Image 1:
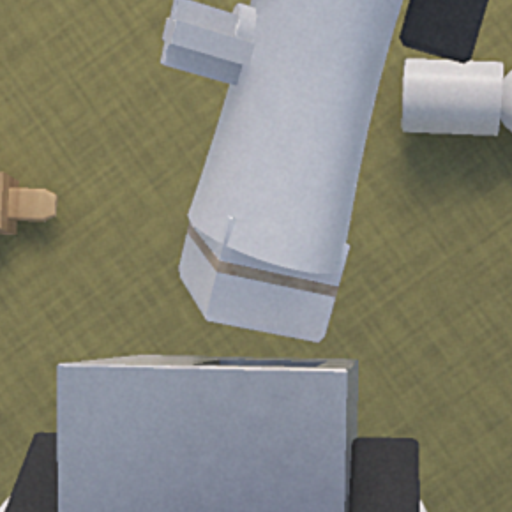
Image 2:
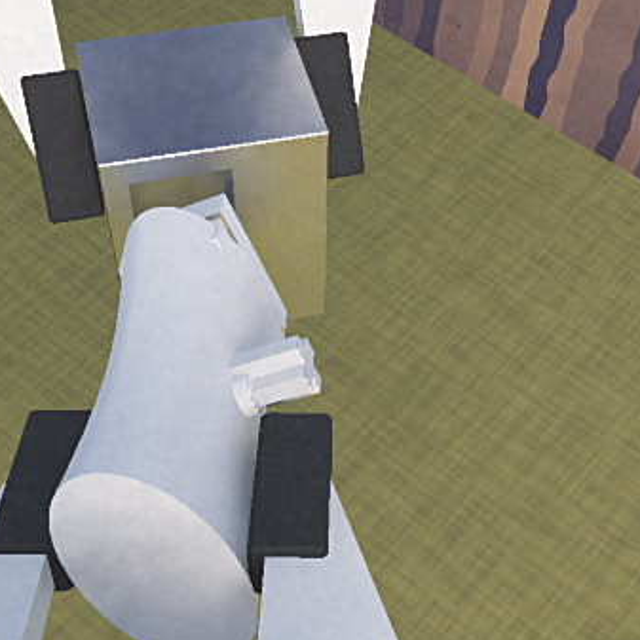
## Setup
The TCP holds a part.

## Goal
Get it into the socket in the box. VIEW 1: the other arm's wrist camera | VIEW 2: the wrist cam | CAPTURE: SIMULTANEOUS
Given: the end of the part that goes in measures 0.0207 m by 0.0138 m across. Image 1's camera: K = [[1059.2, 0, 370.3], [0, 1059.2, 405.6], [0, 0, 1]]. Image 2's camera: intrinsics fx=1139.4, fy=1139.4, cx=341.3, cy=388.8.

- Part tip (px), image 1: [246, 308]
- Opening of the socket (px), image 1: [264, 362]
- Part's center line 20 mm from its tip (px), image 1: [287, 143]
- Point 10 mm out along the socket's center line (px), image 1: [264, 279]
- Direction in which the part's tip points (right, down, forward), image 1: [-0.27, 0.92, 0.27]
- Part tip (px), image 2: [211, 265]
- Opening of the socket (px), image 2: [187, 232]
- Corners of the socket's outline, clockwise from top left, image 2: [128, 184], [232, 168], [239, 275], [145, 290]
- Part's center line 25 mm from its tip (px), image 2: [191, 382]
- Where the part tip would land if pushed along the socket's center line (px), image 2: [203, 232]
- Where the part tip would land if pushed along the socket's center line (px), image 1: [245, 362]
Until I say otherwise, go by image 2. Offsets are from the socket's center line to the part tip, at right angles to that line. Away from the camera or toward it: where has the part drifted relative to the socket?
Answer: Away from it
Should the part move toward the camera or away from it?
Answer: toward
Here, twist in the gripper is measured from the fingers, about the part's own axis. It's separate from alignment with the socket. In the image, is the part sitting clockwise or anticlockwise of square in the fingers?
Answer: anticlockwise
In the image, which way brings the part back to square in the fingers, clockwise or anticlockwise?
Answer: clockwise
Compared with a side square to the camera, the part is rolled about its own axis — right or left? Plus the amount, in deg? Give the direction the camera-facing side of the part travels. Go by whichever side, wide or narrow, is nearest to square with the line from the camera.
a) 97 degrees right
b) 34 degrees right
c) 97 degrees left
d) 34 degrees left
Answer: d
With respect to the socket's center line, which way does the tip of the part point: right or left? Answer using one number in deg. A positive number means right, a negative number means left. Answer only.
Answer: 14
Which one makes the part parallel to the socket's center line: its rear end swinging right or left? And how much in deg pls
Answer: 14 degrees right
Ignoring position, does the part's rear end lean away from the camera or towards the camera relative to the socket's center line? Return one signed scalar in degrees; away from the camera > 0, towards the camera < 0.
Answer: -13
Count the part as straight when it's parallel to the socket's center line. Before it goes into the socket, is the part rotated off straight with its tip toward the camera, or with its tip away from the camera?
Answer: It's rotated with its tip away from the camera.
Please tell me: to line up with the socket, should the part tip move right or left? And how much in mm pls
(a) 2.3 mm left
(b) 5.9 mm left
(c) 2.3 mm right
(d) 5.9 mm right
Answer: a
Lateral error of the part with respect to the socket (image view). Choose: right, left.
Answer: Right
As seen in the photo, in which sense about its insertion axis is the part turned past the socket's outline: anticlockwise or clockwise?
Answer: anticlockwise
